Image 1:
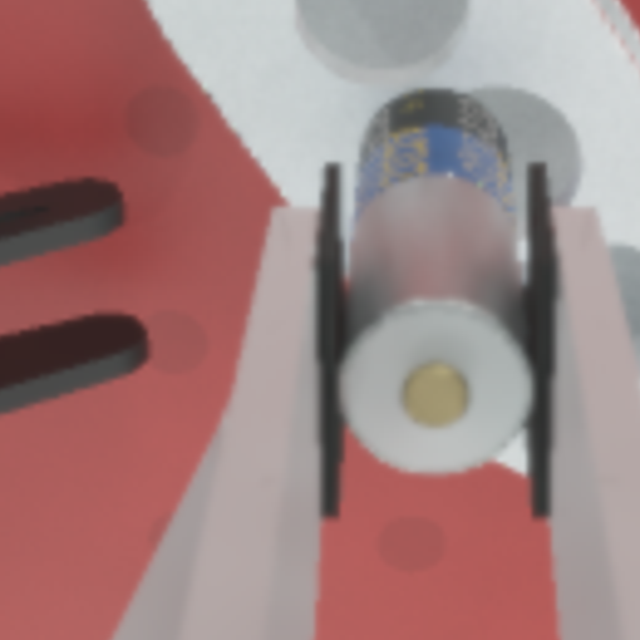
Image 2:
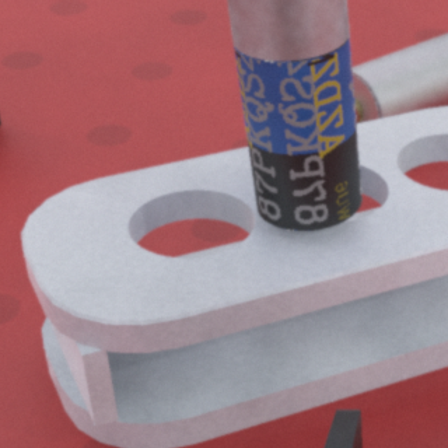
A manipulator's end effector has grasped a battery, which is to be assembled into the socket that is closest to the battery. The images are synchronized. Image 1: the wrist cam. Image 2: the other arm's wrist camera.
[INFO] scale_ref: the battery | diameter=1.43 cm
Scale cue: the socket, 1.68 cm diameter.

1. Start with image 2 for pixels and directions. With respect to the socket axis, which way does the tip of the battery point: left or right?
Right
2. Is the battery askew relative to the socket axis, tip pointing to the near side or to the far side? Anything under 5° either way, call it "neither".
neither
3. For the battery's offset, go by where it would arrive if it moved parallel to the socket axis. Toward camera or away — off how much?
6 mm toward the camera.
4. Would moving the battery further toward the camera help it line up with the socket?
No
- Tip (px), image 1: x=433, y=157
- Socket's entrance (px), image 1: x=496, y=166
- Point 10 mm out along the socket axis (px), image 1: x=499, y=211
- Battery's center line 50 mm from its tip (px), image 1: x=435, y=391
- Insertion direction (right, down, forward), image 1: [-0.01, -0.30, 0.95]
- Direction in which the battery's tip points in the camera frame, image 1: [-0.01, -0.24, 0.97]
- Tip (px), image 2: x=309, y=204
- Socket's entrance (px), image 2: x=329, y=190
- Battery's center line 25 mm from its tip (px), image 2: x=290, y=28
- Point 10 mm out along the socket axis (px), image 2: x=327, y=126
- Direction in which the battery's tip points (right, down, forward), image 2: [0.04, 0.78, 0.63]
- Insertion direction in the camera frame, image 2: [-0.03, 0.78, 0.63]
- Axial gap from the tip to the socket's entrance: 1 mm
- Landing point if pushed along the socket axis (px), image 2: x=310, y=212
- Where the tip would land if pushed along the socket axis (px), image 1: x=433, y=151
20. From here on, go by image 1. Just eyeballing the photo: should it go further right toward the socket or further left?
It should go further right.
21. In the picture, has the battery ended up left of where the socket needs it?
Yes
